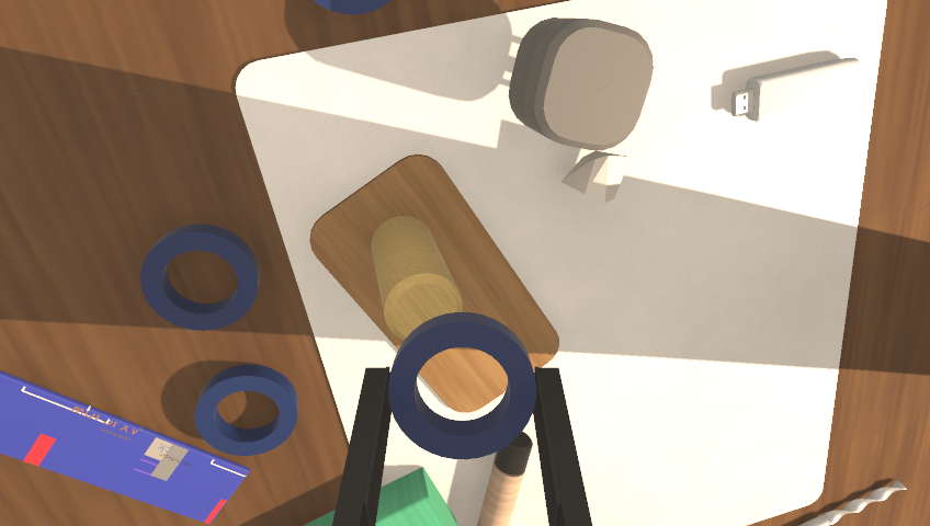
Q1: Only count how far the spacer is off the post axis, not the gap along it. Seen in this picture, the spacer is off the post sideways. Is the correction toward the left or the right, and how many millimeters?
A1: Toward the left, 3 mm
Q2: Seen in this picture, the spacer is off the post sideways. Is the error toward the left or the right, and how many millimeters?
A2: Toward the right, 3 mm
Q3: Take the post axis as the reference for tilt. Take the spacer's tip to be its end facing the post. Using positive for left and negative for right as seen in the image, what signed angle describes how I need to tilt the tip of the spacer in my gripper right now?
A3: 9°
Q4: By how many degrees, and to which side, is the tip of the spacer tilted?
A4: 9° to the right
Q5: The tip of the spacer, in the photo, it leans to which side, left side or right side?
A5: right
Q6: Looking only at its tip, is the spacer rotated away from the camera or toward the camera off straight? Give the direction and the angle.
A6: Away from the camera, 14°
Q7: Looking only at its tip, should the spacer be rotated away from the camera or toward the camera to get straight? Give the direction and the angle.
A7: Toward the camera, 14°
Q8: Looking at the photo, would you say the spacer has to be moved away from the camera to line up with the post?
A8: No
